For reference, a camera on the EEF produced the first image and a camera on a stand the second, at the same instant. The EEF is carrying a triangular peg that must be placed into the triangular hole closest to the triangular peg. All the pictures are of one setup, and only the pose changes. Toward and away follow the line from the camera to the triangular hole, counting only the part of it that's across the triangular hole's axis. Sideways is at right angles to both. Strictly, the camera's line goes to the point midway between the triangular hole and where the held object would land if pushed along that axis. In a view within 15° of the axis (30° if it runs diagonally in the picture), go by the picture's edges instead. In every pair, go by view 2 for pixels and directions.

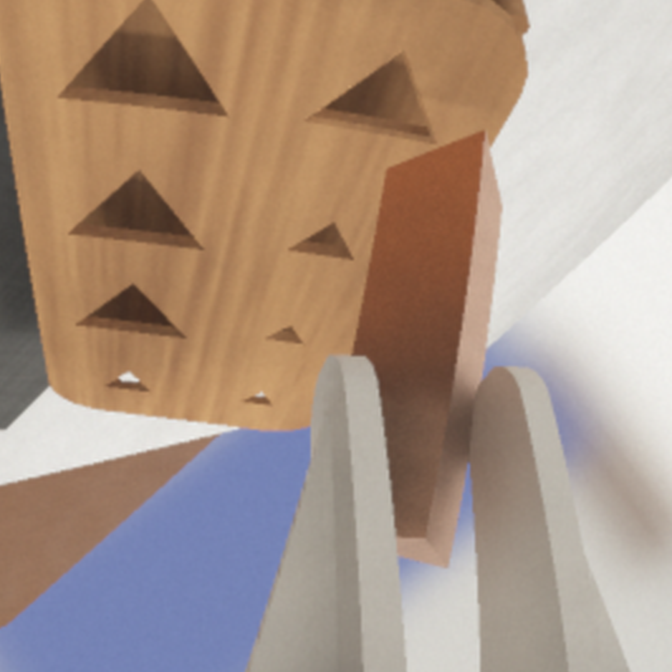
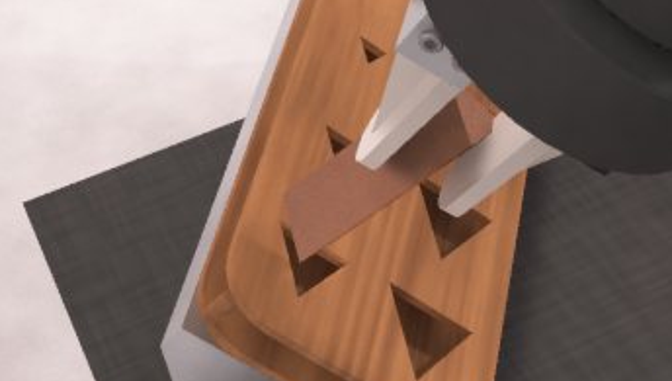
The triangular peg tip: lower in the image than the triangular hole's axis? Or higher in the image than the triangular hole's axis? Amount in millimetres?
6 mm higher
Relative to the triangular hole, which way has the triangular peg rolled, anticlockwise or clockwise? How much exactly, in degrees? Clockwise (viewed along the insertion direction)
0.6 deg clockwise
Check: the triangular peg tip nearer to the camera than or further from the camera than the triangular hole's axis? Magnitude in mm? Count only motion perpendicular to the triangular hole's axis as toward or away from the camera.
10 mm nearer
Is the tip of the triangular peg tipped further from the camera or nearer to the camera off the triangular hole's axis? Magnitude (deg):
9.4 deg nearer
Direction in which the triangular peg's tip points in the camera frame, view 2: [-0.70, 0.48, 0.53]

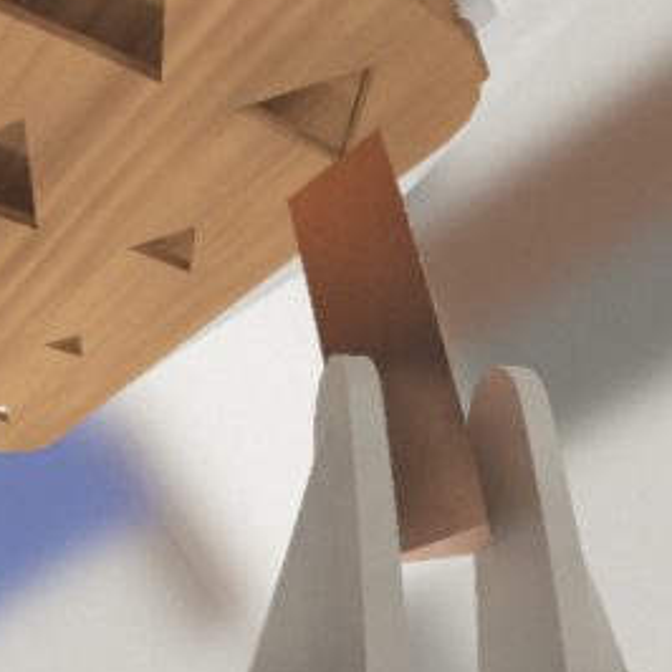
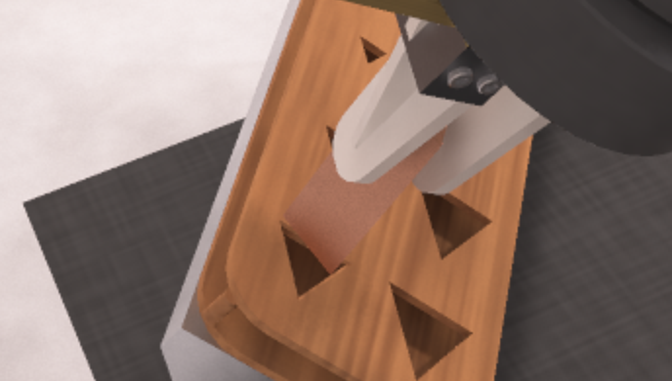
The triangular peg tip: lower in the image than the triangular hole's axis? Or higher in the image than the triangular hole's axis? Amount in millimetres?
3 mm higher
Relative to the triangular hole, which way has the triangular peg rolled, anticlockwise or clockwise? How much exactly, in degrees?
27.2 deg anticlockwise
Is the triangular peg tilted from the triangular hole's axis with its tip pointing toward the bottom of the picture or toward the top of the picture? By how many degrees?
6.7 deg down
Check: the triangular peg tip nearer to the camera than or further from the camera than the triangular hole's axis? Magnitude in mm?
4 mm nearer
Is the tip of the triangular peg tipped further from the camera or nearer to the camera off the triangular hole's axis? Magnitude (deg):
4.4 deg further
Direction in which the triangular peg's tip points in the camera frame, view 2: [-0.46, 0.53, 0.71]
